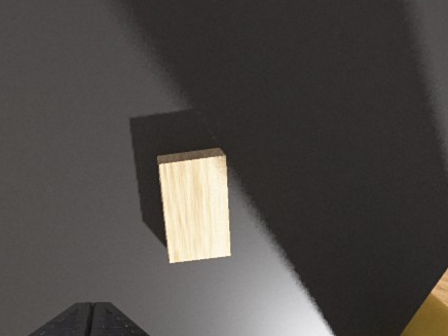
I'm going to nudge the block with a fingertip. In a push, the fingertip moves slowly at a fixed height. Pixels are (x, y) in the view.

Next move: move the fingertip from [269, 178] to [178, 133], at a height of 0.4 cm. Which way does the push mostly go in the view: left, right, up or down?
left

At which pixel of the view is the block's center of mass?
[194, 206]

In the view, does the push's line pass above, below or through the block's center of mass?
Above it

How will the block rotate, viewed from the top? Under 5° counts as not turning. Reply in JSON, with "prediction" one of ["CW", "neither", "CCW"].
{"prediction": "CCW"}
